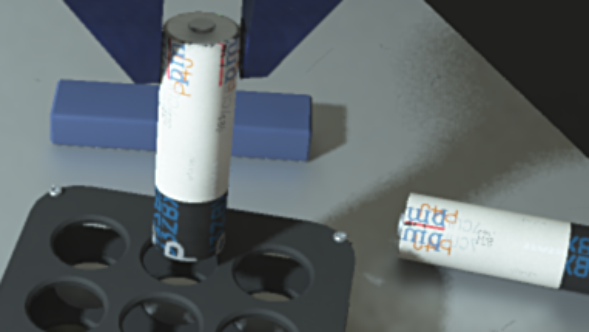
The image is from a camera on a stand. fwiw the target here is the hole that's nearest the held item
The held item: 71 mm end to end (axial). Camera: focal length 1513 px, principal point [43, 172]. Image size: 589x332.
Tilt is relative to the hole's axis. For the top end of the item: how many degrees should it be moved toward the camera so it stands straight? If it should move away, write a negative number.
+8°
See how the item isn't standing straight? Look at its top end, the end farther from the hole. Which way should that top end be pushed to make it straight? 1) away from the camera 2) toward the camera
2
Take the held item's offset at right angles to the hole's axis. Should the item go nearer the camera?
Yes
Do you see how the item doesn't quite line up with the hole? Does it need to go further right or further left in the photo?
It needs to go further left.
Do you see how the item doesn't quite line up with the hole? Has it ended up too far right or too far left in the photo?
It's ended up too far right.
